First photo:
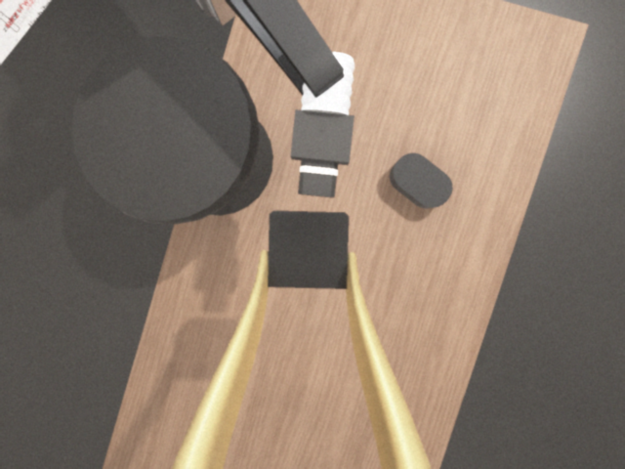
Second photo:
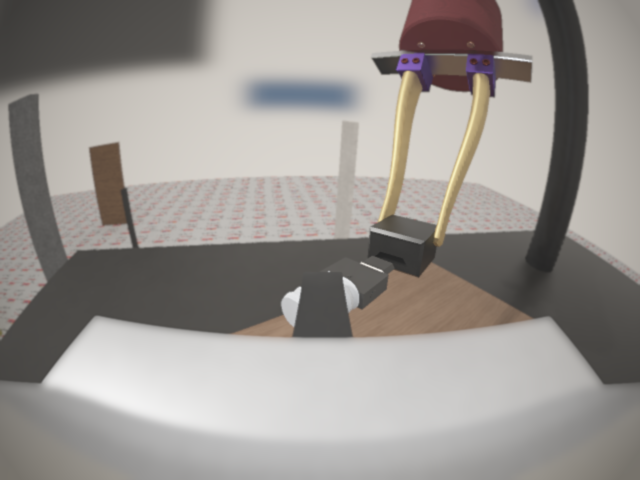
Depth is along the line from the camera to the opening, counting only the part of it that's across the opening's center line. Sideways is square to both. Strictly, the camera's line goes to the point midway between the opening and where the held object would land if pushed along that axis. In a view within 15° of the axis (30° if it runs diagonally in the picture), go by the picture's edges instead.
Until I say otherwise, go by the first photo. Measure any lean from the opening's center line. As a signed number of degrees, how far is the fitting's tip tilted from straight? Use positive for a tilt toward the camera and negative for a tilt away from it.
+2°
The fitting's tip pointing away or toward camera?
toward
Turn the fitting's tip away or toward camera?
away
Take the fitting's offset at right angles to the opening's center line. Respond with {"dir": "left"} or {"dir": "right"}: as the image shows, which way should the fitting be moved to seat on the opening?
{"dir": "left"}
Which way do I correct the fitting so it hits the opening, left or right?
left
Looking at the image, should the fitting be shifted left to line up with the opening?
Yes
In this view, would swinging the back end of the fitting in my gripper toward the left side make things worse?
No
